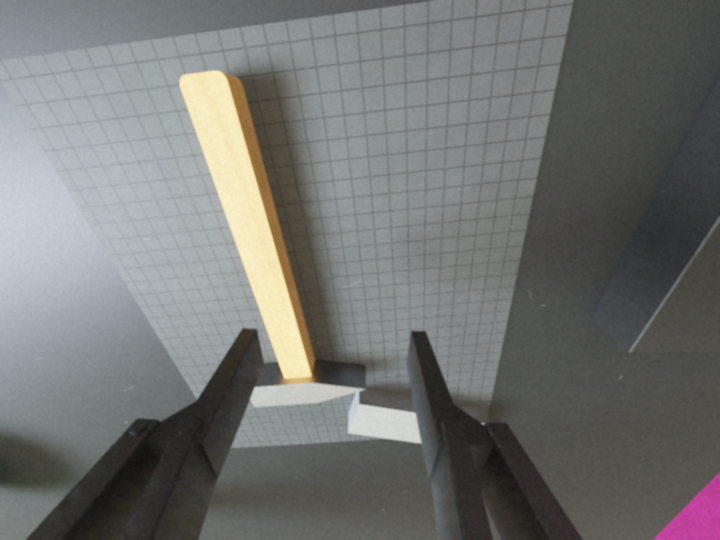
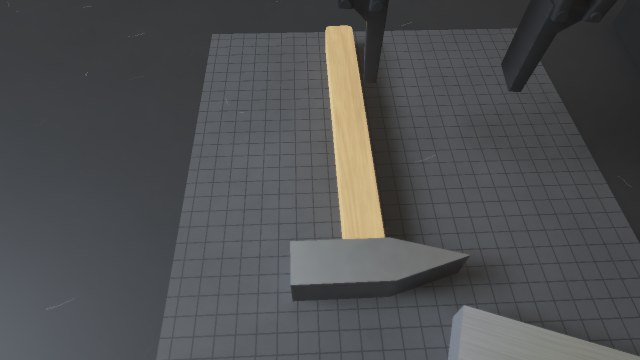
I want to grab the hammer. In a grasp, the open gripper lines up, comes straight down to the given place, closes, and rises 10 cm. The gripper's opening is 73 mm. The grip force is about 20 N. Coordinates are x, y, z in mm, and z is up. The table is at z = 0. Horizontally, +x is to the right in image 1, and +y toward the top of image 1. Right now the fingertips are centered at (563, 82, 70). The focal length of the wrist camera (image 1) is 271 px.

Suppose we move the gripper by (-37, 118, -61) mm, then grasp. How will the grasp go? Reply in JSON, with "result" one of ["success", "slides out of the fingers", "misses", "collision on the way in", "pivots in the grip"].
{"result": "pivots in the grip"}

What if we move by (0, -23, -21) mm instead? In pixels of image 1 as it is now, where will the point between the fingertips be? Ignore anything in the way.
(339, 349)

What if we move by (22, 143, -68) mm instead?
(380, 7)

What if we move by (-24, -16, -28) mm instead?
(299, 333)

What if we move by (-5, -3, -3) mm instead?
(326, 346)

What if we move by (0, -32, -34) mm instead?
(341, 345)

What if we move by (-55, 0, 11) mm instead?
(213, 365)

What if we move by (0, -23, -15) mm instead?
(338, 356)

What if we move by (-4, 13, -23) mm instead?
(330, 299)
